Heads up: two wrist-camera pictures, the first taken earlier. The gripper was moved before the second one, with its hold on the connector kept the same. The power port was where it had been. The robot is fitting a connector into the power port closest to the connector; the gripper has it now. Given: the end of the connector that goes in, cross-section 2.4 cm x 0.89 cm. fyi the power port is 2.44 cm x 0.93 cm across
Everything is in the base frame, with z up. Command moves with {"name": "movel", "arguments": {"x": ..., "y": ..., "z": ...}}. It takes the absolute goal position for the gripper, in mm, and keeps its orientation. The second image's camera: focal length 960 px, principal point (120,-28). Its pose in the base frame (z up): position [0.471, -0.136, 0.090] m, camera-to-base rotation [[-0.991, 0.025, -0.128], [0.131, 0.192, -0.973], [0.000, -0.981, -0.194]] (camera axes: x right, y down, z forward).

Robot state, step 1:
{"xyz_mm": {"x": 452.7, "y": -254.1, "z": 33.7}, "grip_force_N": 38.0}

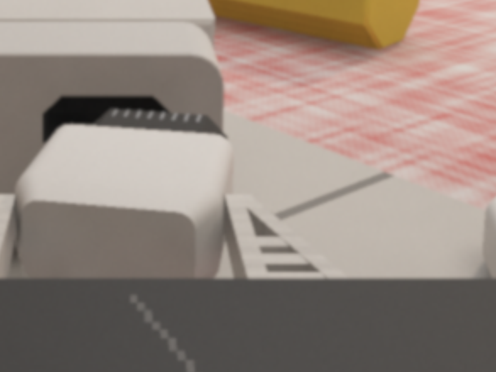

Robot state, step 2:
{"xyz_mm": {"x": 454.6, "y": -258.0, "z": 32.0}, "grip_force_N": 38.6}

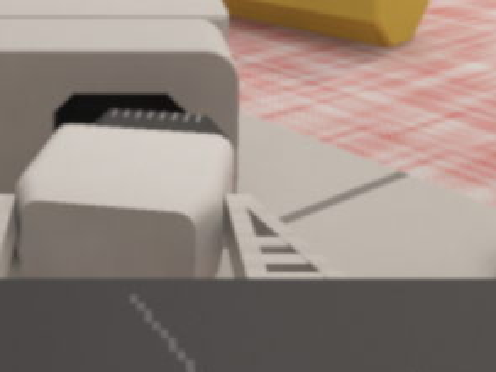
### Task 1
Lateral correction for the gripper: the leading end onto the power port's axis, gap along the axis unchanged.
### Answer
{"name": "movel", "arguments": {"x": 461.1, "y": -258.9, "z": 31.8}}

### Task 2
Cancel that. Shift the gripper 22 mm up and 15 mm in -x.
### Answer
{"name": "movel", "arguments": {"x": 439.6, "y": -258.0, "z": 54.0}}

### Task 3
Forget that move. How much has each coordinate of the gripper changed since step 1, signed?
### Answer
{"x": 1.9, "y": -3.9, "z": -1.7}
